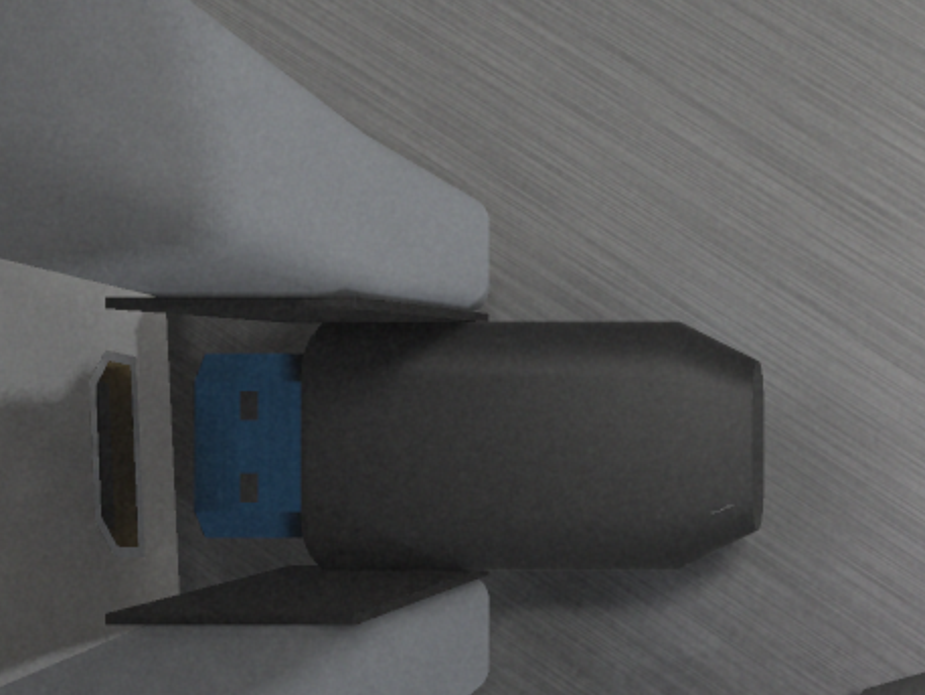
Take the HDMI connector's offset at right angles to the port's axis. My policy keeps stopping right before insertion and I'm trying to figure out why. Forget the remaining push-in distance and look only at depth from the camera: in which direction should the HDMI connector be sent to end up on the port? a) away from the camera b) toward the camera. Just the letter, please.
b
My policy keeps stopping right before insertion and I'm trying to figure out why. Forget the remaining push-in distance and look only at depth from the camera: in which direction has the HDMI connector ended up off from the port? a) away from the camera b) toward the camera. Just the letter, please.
a
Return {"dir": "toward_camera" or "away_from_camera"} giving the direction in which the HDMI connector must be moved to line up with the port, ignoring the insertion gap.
{"dir": "toward_camera"}
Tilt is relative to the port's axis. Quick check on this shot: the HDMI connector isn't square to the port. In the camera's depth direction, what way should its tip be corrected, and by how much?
Away from the camera, 6°
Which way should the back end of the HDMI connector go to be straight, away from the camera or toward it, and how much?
Toward the camera, 6 degrees.
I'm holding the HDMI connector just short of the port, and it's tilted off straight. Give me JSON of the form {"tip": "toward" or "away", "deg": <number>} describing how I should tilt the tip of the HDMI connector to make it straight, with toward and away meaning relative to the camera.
{"tip": "away", "deg": 6}
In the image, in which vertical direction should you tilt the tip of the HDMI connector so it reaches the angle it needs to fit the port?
Down
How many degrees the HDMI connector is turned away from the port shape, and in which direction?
7° counterclockwise
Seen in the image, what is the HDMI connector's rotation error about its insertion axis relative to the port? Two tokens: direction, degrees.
anticlockwise 7
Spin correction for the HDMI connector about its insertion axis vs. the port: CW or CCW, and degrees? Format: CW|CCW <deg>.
CW 7
